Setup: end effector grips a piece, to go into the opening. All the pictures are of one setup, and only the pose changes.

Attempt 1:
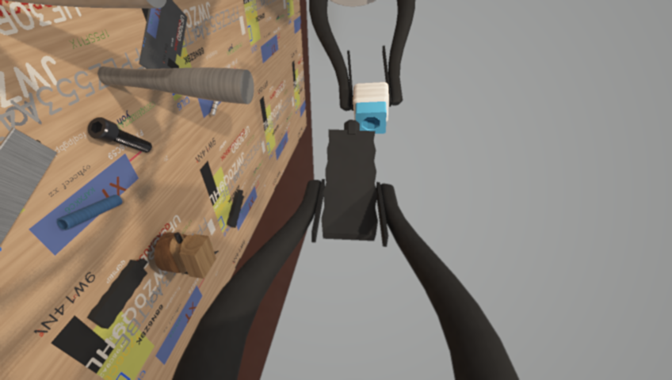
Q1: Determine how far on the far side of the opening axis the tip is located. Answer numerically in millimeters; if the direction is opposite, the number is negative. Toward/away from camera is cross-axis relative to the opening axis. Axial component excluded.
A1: -2
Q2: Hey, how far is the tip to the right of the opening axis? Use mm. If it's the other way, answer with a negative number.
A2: -11
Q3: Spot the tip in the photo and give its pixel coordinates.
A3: (351, 125)

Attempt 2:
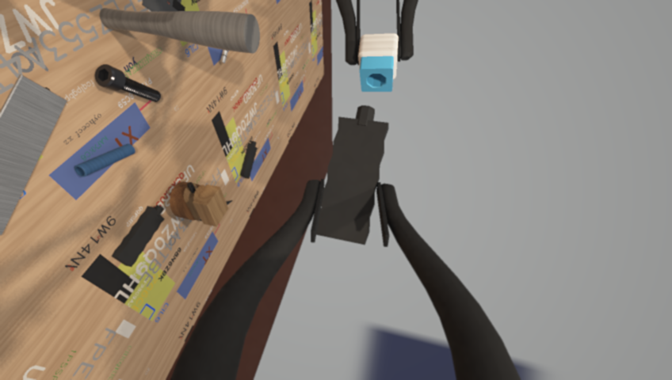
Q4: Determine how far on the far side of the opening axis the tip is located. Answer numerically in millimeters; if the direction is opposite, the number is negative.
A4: 0
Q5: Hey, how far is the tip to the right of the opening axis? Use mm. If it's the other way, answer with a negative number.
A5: -4
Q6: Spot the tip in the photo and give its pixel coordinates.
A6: (366, 109)

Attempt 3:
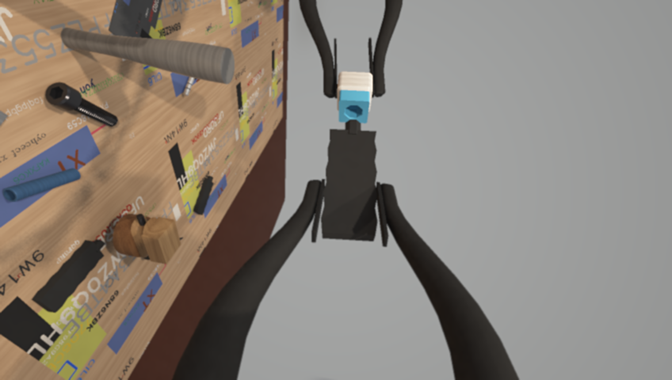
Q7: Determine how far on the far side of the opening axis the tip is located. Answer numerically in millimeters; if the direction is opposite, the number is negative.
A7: 0
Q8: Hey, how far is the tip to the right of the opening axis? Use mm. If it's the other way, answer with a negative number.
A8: 0
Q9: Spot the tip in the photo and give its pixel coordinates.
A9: (353, 124)

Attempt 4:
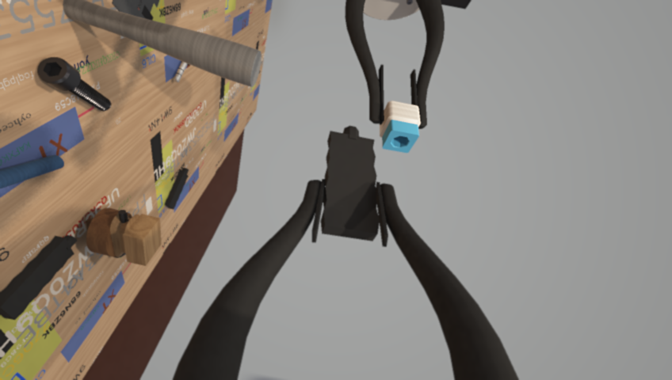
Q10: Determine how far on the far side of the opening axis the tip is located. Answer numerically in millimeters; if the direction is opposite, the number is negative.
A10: -12
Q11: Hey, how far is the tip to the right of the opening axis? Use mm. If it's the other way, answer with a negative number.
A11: -28
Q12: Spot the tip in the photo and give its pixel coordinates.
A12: (350, 131)

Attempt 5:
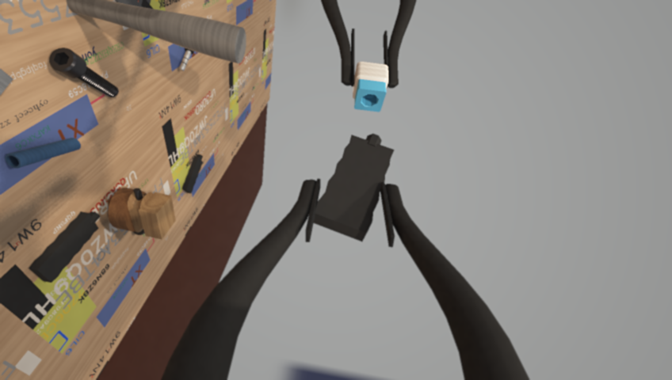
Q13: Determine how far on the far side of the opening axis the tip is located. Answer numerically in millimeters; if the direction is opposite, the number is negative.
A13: 3
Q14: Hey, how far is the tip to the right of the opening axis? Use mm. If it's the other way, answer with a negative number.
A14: 3
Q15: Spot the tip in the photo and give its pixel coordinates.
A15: (373, 140)

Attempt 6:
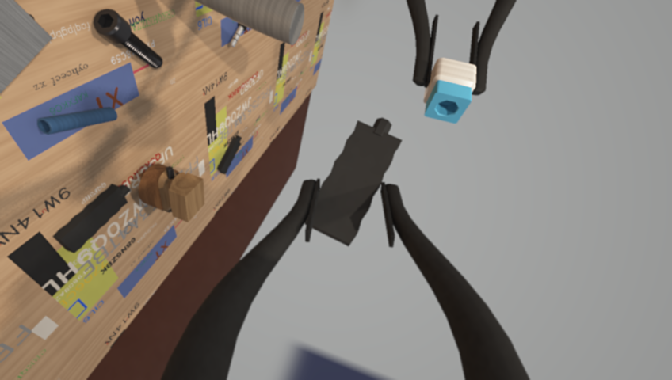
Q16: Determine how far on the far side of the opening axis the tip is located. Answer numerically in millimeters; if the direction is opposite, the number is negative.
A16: 10
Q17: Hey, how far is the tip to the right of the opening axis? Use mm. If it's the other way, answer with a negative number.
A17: -30
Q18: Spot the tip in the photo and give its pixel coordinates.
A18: (384, 123)

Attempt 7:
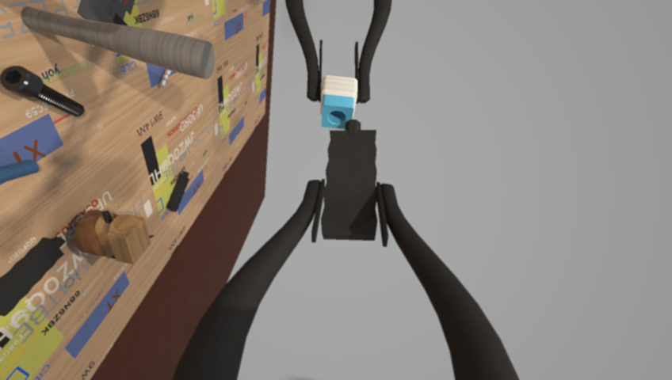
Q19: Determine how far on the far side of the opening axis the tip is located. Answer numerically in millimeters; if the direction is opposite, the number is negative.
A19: 2
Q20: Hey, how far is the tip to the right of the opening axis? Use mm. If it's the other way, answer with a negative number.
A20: 9
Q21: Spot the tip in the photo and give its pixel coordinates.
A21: (353, 124)

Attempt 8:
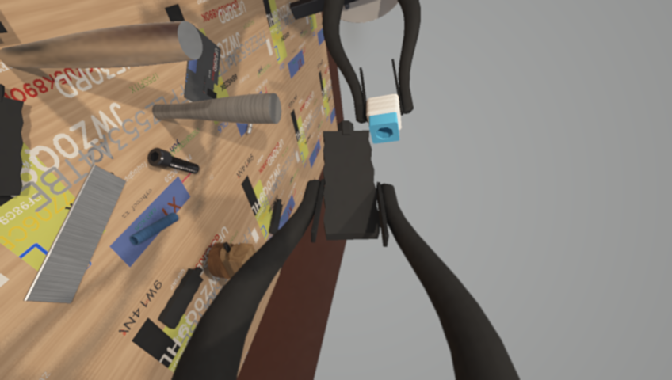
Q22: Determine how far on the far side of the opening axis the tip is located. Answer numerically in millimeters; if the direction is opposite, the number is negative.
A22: -17
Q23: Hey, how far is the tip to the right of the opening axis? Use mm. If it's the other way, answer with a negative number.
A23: -23
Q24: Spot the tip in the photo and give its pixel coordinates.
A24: (345, 125)
